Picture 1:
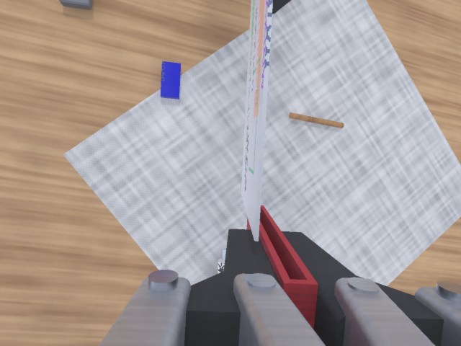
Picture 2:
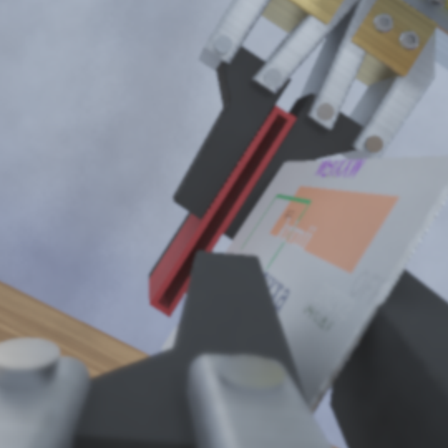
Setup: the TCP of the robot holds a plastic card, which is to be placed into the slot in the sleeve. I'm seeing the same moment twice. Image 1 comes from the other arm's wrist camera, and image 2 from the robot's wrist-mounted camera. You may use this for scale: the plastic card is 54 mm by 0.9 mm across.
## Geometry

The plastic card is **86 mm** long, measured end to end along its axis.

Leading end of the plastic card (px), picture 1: (246, 210)
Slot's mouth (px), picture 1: (269, 229)
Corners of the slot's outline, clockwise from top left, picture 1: (252, 205), (260, 206), (307, 279), (290, 279)
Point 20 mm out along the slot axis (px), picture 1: (275, 159)
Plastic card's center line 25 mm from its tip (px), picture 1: (251, 130)
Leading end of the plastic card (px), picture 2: (226, 253)
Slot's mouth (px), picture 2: (224, 209)
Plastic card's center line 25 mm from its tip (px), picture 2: (243, 270)
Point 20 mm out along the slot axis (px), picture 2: (236, 214)
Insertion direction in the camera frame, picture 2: [-0.09, 0.10, 0.99]
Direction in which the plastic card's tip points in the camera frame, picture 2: [-0.10, 0.08, 0.99]
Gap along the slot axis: 2.8 mm
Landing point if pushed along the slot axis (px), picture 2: (224, 252)
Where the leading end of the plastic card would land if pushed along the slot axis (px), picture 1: (246, 219)
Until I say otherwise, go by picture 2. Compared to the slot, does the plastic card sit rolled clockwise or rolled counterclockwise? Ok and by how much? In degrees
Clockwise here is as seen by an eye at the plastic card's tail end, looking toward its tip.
1 degree clockwise
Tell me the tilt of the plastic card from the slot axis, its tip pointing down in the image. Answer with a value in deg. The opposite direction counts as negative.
-1
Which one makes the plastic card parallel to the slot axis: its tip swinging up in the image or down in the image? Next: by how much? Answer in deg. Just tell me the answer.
1 degree down
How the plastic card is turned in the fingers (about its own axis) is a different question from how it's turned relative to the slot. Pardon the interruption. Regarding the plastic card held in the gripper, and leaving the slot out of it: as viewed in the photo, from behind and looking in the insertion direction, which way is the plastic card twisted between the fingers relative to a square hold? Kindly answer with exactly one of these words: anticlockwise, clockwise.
clockwise
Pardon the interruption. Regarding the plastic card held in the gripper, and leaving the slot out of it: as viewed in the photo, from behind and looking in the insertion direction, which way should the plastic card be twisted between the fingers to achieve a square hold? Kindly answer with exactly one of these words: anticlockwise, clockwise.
anticlockwise
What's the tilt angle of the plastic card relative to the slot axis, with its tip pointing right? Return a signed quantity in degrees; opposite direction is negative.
-1
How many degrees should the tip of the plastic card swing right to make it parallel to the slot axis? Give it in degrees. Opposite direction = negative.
1
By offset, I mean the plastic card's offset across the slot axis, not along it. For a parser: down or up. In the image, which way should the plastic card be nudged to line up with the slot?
up
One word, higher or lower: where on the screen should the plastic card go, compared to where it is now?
higher
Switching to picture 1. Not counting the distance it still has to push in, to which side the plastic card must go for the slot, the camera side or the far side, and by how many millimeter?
To the camera side, 8.0 mm.
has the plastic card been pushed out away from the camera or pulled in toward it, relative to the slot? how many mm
pushed out away from the camera, 8.0 mm
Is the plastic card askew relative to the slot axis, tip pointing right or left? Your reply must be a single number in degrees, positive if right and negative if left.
1
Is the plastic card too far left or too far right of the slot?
left
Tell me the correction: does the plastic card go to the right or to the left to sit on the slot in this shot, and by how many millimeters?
To the right, 7.2 millimeters
